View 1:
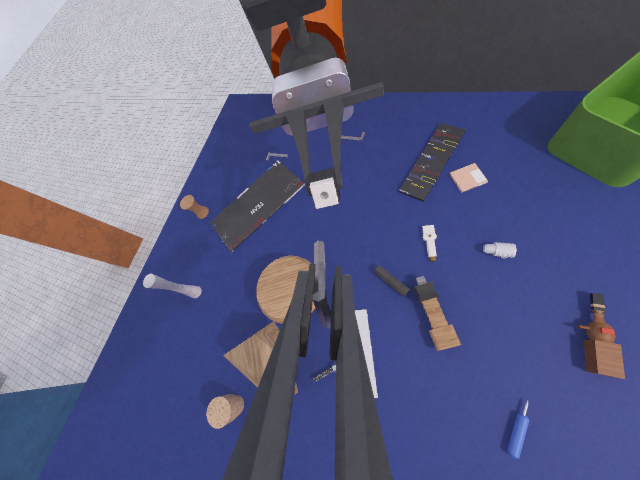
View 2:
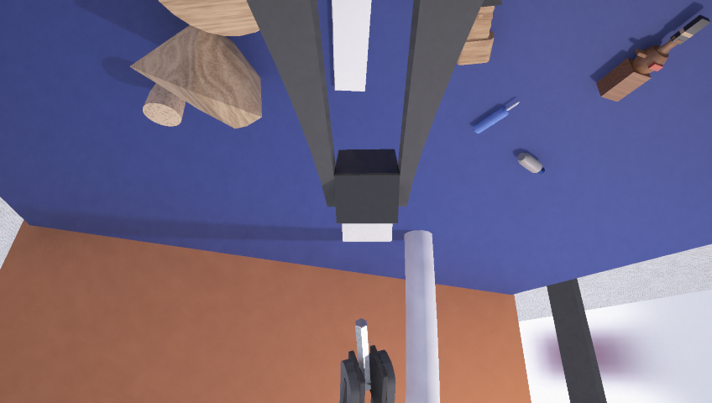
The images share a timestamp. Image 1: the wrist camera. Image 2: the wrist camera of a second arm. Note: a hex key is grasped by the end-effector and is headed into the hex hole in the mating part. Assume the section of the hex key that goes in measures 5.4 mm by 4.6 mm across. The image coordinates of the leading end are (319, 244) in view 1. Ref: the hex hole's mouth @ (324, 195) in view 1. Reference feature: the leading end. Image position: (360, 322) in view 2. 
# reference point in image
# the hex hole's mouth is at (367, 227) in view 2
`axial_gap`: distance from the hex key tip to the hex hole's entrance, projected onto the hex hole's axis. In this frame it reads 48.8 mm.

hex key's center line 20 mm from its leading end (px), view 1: (319, 270)
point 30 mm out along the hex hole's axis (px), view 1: (323, 217)
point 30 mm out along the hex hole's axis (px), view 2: (367, 295)
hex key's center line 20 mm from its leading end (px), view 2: (363, 355)
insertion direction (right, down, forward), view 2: [-0.02, -0.87, -0.48]
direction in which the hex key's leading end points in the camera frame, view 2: [-0.06, -0.87, -0.49]
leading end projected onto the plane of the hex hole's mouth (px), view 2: (358, 220)
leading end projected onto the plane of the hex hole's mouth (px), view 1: (321, 203)
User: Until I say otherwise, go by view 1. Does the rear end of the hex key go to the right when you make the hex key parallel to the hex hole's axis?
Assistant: no
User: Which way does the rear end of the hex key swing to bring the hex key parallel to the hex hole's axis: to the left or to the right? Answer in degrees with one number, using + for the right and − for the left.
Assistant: -2.3
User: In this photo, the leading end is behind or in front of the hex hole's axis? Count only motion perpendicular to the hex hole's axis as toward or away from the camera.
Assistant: behind
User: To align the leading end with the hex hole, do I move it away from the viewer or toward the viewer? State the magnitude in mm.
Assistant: toward, 5.2 mm
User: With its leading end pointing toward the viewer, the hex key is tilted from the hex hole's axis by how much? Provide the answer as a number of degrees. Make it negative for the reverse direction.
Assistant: -0.2
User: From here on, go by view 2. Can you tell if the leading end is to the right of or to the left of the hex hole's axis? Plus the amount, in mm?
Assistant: left, 2.8 mm
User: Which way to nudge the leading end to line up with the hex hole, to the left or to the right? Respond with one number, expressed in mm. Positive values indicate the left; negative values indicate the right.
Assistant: -2.8
